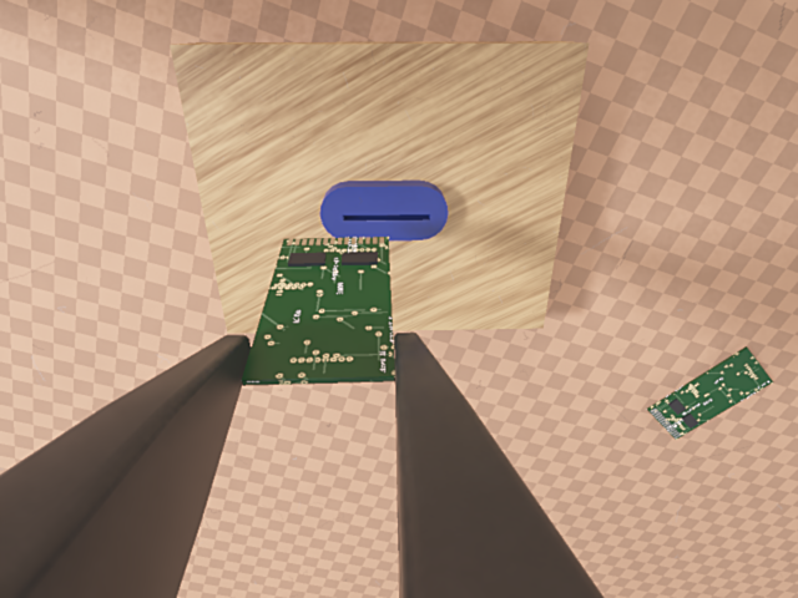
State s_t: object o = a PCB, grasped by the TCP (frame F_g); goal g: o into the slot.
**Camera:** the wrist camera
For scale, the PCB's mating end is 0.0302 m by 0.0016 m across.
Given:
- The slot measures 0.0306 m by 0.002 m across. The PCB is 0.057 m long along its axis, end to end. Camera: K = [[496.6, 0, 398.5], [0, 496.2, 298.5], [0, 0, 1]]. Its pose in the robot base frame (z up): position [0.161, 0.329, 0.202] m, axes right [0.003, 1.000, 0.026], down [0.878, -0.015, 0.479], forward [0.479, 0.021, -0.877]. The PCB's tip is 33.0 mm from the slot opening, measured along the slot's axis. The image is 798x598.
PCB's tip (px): x=336, y=239
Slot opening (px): x=386, y=218
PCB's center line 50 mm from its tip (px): x=321, y=358
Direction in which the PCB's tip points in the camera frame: [-0.04, -0.59, 0.80]
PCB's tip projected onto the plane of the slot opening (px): x=344, y=204
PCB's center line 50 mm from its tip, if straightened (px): x=315, y=332

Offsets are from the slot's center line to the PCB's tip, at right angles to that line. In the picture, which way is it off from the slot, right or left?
left

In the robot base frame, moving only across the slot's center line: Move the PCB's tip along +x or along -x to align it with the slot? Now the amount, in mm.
+x, 5 mm

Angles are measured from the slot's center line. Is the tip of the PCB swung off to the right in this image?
No.

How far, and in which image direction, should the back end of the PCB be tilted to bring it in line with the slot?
1.8° to the left

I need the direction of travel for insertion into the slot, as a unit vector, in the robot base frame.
[0.00, 0.00, -1.00]

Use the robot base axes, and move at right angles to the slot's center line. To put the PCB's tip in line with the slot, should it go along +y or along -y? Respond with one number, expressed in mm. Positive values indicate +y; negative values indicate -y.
14

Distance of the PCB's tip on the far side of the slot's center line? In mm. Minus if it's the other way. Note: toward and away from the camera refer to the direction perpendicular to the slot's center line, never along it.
-3

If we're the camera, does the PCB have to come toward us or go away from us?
away from us

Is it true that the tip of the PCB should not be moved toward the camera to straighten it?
Yes

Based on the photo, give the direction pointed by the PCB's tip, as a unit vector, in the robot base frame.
[-0.13, -0.01, -0.99]

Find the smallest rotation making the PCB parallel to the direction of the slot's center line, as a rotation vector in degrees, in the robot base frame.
[1, -8, 0]
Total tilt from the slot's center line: 7.8 deg
